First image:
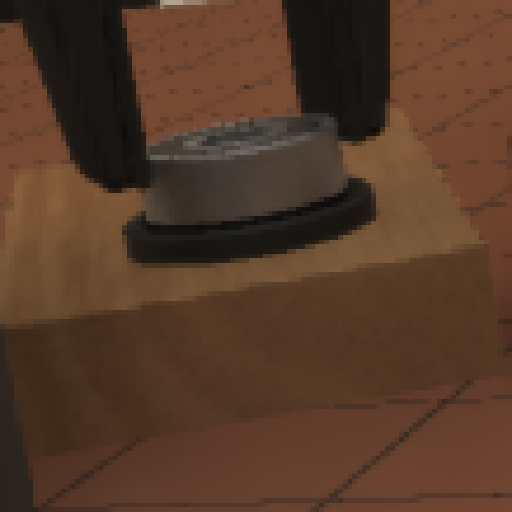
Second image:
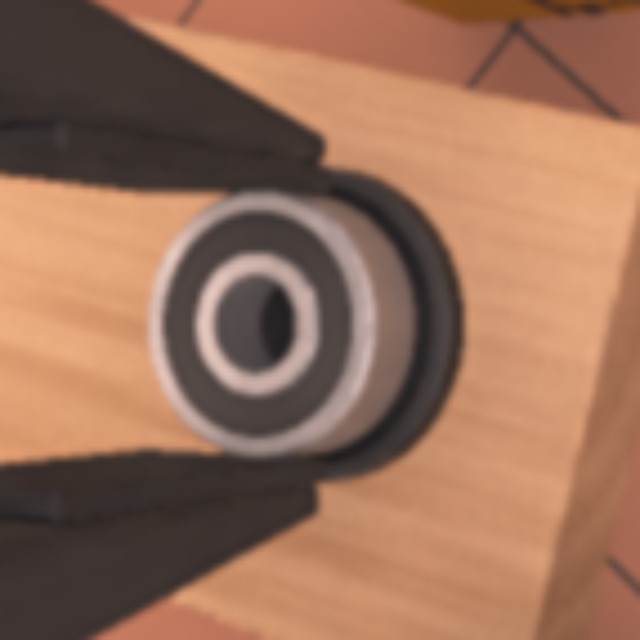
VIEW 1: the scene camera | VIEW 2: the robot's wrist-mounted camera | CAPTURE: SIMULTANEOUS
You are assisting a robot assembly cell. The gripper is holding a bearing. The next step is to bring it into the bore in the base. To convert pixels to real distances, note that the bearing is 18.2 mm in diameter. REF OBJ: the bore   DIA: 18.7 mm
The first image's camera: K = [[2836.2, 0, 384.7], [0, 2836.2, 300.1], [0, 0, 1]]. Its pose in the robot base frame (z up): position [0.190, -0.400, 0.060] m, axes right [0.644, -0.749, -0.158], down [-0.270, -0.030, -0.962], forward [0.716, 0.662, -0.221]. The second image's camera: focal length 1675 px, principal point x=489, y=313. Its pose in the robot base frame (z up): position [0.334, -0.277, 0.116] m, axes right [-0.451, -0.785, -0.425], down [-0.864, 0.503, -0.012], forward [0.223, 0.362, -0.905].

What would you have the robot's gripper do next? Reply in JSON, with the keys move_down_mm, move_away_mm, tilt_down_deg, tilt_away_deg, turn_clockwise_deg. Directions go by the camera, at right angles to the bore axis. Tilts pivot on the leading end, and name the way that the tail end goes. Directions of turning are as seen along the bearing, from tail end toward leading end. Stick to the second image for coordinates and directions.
{"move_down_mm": 0.0, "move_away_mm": -0.2, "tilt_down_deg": 0, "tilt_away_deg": 0, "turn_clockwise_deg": 0}
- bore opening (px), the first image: x=247, y=204
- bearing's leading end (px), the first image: x=246, y=199
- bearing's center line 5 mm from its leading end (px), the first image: x=236, y=145
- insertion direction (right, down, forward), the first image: [0.16, 0.96, 0.22]
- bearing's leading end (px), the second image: x=300, y=324
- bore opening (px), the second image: x=305, y=324
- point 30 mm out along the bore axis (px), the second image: x=18, y=321
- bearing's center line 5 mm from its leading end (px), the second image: x=261, y=324
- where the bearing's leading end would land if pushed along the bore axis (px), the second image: x=303, y=324
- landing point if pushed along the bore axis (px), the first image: x=247, y=204
